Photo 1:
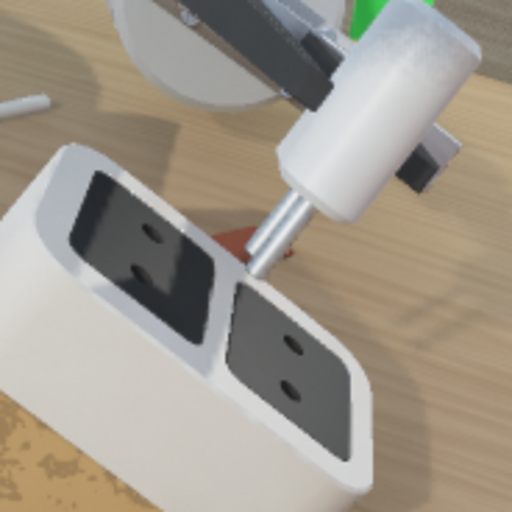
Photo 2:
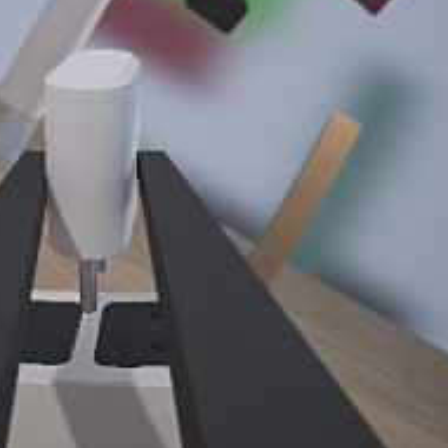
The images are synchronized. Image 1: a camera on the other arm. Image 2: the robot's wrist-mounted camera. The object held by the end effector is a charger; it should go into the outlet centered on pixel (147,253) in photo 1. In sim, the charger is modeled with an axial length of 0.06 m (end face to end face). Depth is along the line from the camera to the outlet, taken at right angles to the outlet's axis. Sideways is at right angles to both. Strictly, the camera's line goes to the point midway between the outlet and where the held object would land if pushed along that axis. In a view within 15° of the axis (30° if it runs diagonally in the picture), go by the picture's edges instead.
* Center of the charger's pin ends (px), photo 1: [252, 264]
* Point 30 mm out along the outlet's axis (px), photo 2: [161, 223]

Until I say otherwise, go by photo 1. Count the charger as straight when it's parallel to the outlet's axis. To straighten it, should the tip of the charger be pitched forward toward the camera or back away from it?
The tip should be pitched back away from the camera.

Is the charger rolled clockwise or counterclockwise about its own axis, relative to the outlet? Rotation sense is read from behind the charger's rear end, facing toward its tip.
Clockwise

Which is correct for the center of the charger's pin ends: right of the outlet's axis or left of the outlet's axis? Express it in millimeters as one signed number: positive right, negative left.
16.6

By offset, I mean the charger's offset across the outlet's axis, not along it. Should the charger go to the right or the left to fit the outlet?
It should go to the left.
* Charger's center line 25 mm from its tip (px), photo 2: [95, 203]
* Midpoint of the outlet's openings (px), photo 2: [160, 330]

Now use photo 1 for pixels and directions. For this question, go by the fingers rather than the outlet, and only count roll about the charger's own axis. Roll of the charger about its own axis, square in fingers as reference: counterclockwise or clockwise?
Clockwise
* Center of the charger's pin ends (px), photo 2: [95, 288]
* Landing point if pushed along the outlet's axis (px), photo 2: [96, 329]
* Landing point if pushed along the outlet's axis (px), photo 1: [213, 306]
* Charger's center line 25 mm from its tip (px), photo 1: [331, 163]
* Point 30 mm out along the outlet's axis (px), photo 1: [245, 145]
